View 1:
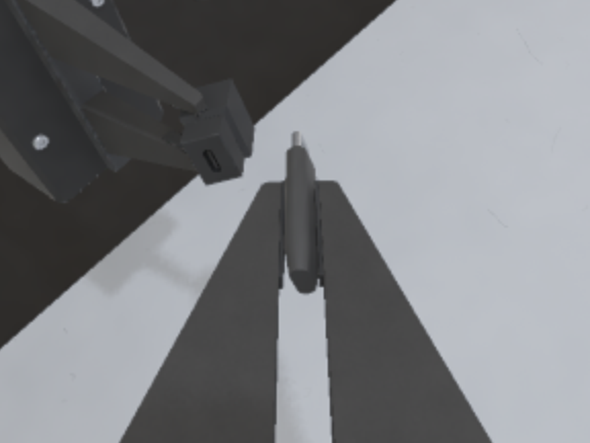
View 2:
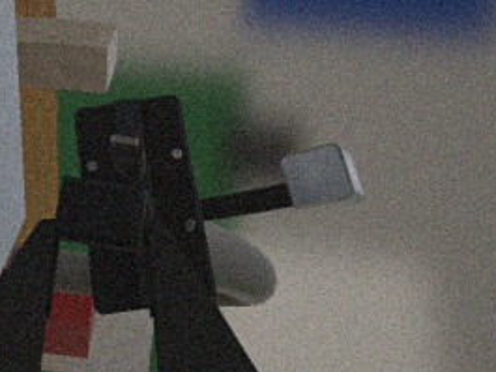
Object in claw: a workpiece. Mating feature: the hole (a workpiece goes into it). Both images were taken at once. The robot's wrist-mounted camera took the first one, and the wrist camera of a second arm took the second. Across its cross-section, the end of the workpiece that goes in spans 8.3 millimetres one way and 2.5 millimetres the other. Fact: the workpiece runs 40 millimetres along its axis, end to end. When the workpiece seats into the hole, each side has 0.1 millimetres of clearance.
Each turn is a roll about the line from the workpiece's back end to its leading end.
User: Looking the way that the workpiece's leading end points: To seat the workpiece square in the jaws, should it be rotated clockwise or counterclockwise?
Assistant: Clockwise
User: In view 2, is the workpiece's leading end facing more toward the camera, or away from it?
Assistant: Toward
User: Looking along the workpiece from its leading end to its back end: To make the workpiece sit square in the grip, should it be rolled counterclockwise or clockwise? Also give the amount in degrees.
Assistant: 19° counterclockwise
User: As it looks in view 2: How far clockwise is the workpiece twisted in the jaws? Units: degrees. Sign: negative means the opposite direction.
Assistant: 19
